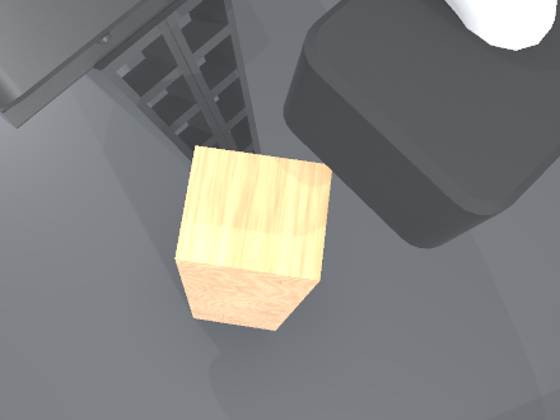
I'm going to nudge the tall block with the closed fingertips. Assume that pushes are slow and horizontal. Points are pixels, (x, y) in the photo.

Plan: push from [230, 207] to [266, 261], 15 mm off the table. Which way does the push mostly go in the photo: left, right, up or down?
down

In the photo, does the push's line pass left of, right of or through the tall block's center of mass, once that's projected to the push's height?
Right of it

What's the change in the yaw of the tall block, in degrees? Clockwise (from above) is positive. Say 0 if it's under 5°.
16
